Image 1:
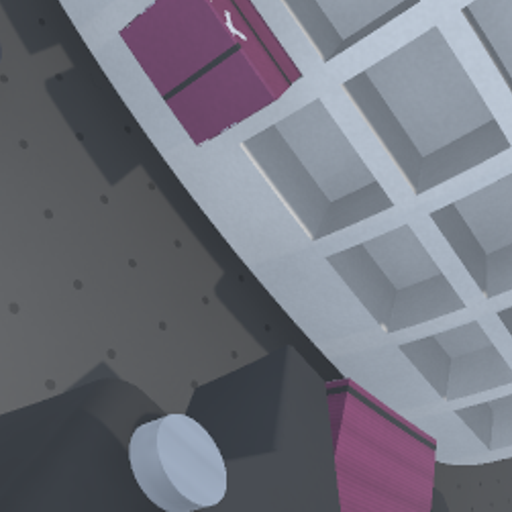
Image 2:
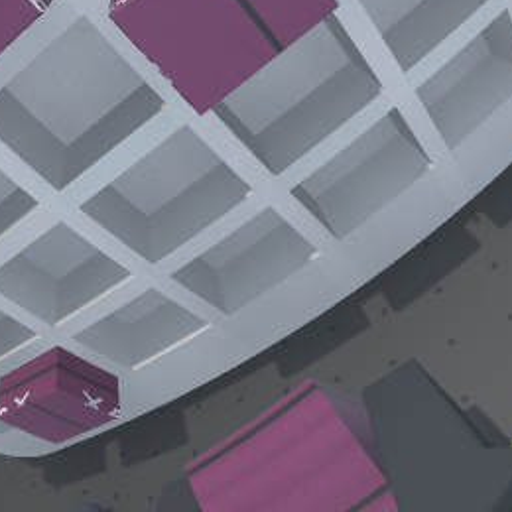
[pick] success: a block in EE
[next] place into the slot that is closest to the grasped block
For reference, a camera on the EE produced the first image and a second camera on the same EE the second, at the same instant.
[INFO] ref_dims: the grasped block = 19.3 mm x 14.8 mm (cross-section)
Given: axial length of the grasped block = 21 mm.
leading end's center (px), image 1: (342, 420)
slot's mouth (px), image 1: (396, 284)
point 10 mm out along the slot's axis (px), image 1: (386, 327)
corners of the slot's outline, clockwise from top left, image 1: (324, 257), (407, 223), (466, 307), (387, 333)
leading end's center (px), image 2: (279, 436)
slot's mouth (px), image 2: (247, 266)
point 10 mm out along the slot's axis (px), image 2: (263, 311)
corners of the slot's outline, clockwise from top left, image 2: (168, 275), (269, 205), (321, 253), (228, 315)
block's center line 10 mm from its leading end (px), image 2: (317, 498)
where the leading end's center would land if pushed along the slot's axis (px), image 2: (228, 277)
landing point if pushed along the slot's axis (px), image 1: (386, 268)
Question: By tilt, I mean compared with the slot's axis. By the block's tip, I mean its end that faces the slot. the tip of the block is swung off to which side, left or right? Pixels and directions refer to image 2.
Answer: left
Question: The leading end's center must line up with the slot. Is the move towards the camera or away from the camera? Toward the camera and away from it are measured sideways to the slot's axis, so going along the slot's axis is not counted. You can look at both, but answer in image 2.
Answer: towards
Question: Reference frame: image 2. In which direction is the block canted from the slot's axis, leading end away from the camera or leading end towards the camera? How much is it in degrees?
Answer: away, 4°
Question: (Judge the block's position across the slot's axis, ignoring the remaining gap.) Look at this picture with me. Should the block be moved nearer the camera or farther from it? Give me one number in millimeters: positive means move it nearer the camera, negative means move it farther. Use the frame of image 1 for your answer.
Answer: -3 mm
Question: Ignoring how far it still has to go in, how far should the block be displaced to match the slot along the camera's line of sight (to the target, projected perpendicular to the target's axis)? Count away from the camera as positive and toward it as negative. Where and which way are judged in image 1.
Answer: +3 mm
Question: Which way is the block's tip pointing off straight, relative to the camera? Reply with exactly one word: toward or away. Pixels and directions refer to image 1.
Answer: toward
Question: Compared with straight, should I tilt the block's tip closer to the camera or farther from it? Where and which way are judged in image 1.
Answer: Farther from the camera.
